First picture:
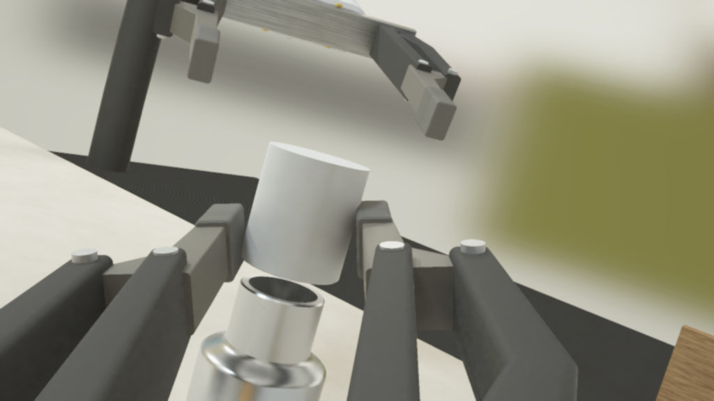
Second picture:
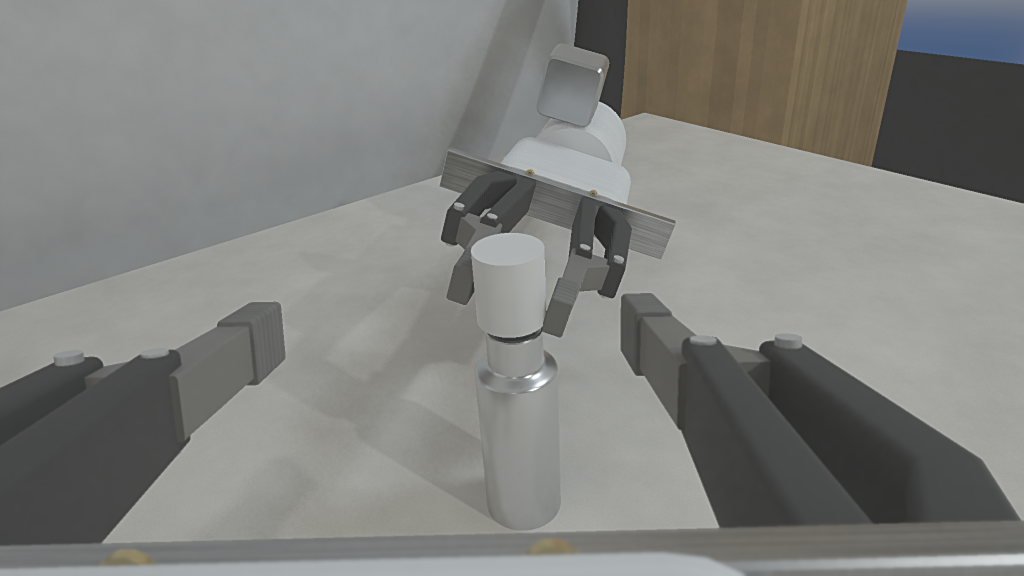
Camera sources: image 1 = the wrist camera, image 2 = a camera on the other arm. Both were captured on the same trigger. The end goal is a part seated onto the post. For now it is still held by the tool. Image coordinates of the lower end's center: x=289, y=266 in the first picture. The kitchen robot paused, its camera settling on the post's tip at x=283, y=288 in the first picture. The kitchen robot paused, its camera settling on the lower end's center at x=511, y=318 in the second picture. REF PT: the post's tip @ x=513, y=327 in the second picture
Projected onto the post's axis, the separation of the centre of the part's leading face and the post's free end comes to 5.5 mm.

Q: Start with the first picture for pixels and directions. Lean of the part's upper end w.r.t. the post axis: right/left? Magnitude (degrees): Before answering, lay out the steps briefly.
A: Lower end at x=289, y=266
20 mm back along its center line: x=310, y=192
If it were straight, that would be at x=310, y=192
The difference has a component of 0.0 px right
At about 3.93 px/mm, that's 0.0 / 3.93 = 0.0 mm
Its upper end leans asin(0.0 / 20) = 0° that way
So: 0 degrees

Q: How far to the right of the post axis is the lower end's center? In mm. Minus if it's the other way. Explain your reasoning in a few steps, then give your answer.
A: Lower end at x=289, y=266, post at x=283, y=288
Gap along the axis ≈ 5.5 mm
Pushed straight on, it lands at x=284, y=286
Its miss has a component of 0.2 px right
Scale that way ≈ 3.88 px/mm
Offset = 0.2 / 3.88 = 0.1 mm
So: 0.1

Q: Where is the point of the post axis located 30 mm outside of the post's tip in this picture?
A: x=314, y=176

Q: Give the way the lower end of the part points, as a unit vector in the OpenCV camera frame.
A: [-0.27, 0.96, 0.12]

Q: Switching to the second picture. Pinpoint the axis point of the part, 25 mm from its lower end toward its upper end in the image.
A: x=508, y=260

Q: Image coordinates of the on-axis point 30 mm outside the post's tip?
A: x=509, y=258

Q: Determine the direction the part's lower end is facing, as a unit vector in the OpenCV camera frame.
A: [0.05, 0.87, 0.50]

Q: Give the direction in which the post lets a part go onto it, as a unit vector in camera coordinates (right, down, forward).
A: [0.05, 0.87, 0.50]

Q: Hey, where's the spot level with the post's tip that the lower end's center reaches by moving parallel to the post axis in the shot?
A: x=512, y=331
